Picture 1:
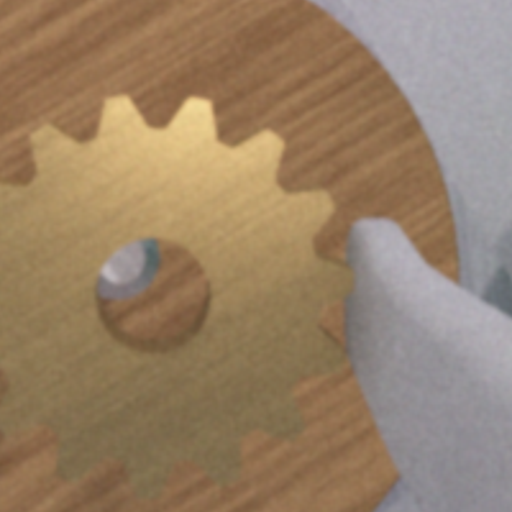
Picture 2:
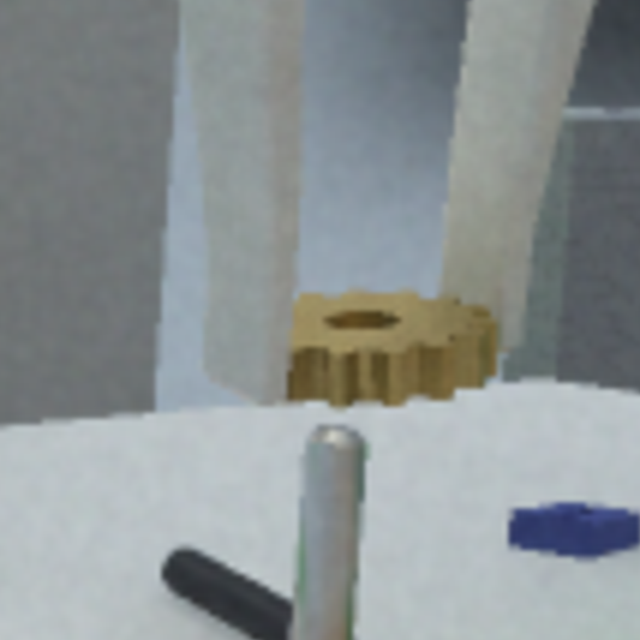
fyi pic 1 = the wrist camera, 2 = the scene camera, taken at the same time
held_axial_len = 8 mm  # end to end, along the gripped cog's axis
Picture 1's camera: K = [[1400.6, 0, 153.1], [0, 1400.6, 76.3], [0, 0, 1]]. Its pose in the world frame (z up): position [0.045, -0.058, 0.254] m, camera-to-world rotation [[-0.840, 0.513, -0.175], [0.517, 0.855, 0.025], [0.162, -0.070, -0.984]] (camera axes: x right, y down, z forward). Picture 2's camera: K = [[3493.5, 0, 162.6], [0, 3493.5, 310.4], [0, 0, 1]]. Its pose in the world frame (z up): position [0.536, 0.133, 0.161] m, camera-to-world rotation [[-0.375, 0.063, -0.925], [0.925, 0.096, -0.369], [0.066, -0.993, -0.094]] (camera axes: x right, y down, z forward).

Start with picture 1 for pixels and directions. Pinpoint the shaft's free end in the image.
(120, 258)

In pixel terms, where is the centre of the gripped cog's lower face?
(153, 284)

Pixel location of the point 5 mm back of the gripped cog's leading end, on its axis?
(153, 291)

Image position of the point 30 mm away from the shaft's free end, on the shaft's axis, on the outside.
(165, 276)

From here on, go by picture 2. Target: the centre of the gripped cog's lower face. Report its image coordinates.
(362, 372)

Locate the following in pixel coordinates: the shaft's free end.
(337, 427)

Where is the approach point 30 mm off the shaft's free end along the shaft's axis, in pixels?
(350, 233)

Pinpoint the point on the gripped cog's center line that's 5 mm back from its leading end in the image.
(361, 341)

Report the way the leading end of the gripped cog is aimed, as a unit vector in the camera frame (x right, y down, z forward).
[0.03, 0.97, 0.24]

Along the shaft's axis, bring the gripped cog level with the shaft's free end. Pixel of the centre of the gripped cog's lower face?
(358, 429)

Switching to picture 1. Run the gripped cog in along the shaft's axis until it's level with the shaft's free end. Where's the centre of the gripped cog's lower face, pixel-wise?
(140, 279)

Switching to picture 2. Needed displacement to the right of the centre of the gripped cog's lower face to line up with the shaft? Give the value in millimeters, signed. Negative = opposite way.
-3

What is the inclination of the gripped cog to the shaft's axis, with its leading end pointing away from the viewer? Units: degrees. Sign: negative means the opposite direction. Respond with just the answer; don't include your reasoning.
9

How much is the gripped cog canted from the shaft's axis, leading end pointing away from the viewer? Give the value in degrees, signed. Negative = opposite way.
9

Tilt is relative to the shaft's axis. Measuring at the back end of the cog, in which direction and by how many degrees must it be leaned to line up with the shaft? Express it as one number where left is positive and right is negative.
-5°

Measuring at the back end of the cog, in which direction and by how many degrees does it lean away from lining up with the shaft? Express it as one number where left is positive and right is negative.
+5°
